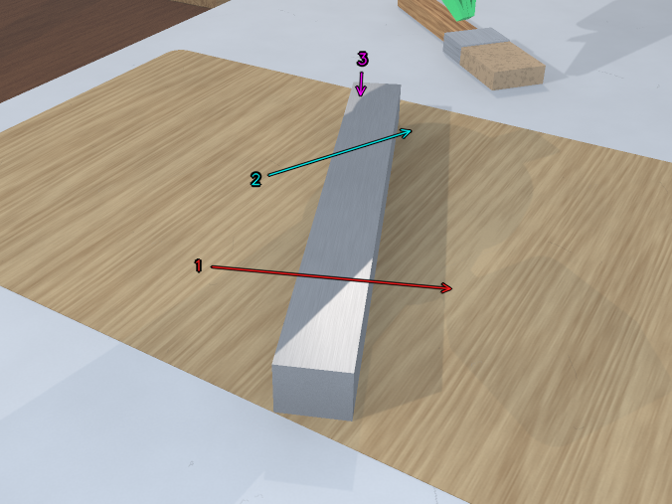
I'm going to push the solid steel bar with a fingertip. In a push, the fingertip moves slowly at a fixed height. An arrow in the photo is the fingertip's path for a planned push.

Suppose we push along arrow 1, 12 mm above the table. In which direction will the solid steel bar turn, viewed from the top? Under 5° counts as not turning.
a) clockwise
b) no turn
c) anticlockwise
c
